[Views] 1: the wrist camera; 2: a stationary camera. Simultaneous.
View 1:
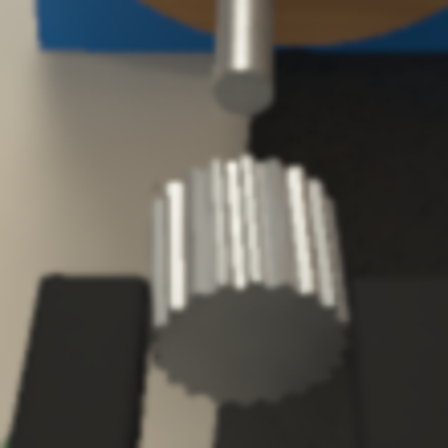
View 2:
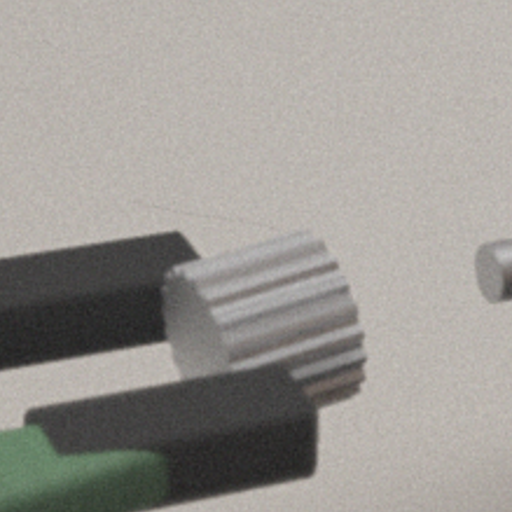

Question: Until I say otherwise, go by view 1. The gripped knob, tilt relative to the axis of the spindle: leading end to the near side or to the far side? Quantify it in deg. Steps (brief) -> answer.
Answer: Leading end at (241, 221)
10 mm back along its center line: (248, 312)
If it were straight, that would be at (240, 304)
The difference has a component of 8.6 px to the far side
At about 8.39 px/mm, that's 8.6 / 8.39 = 1.0 mm
Its rear end leans asin(1.0 / 10) = 6° that way, so its leading end points to the near side
Final answer: Near side, 6 degrees
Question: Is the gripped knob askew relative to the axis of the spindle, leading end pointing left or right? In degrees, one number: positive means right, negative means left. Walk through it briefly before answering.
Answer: Leading end at (241, 221)
10 mm back along its center line: (248, 312)
If it were straight, that would be at (240, 304)
The difference has a component of 8.3 px right
At about 11.78 px/mm, that's 8.3 / 11.78 = 0.7 mm
Its rear end leans asin(0.7 / 10) = 4° that way, so its leading end points left
Final answer: -4
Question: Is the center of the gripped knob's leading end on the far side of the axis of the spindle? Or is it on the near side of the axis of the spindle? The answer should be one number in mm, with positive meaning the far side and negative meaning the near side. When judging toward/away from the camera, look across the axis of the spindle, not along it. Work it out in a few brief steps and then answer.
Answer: View 1: leading end at (241, 221), spindle at (243, 92)
View 2: leading end at (325, 314), spindle at (488, 273)
Let g be the gap along the axis, d the offset away from view 1's camera, and s the offset to the right in view 1
s ≈ 0.1 mm
In view 1 it looks 11.7 mm out along the axis: 0.62 g + 0.79 d = 11.7
In view 2 it looks 16.0 mm out along the axis: 0.91 g + 0.23 d - 0.35 s = 16.0
Solving: g = 17.3 mm, d = 1.2 mm
Final answer: 1.2
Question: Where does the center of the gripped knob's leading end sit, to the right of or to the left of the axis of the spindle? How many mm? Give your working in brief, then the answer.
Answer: Leading end at (241, 221), spindle at (243, 92)
Gap along the axis ≈ 17.3 mm
Pushed straight on, it lands at (244, 102)
Its miss has a component of 0.9 px right
Scale that way ≈ 9.81 px/mm
Offset = 0.9 / 9.81 = 0.1 mm
Final answer: Right, 0.1 mm
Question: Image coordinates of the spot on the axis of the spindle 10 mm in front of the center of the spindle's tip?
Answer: (241, 157)
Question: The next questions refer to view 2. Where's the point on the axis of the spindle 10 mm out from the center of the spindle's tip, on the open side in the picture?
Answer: (396, 289)
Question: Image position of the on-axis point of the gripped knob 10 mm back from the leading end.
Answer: (231, 344)
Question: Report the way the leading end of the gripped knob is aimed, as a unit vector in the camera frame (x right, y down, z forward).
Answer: [0.86, -0.30, 0.41]
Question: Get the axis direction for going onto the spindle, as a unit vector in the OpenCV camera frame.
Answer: [0.89, -0.18, 0.41]
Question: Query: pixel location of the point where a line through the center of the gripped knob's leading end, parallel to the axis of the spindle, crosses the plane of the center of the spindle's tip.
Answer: (487, 285)
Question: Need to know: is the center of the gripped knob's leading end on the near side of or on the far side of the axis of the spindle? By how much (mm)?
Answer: Far side, 0.6 mm
